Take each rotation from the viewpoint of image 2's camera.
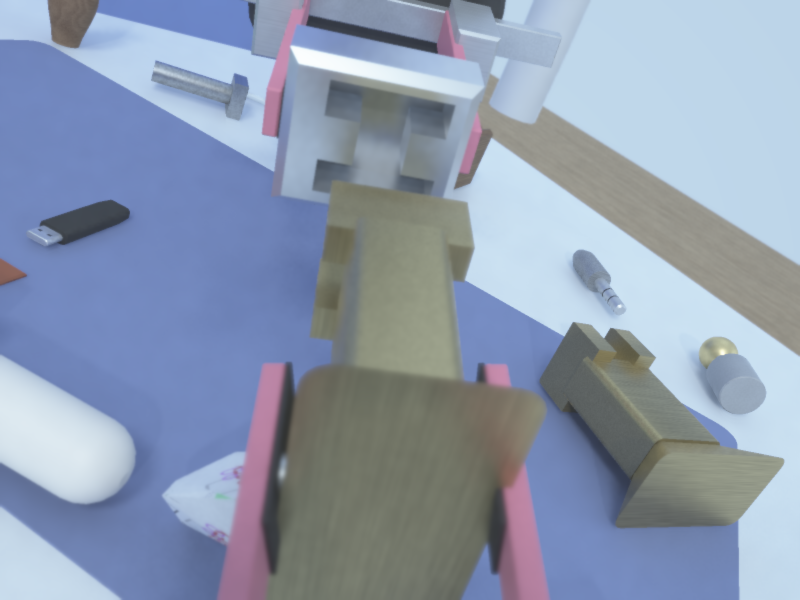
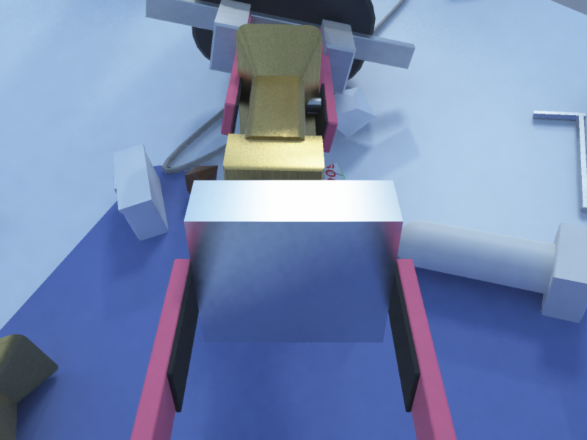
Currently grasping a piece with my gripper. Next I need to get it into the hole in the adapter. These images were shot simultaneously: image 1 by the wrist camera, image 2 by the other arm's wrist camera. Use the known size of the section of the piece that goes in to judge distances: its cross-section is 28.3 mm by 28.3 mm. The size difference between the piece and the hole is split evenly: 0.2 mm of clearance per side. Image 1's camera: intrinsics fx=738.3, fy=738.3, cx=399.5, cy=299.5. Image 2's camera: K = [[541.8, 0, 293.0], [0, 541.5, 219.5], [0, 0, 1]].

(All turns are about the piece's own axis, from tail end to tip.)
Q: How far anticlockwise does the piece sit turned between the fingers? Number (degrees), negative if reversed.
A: 10
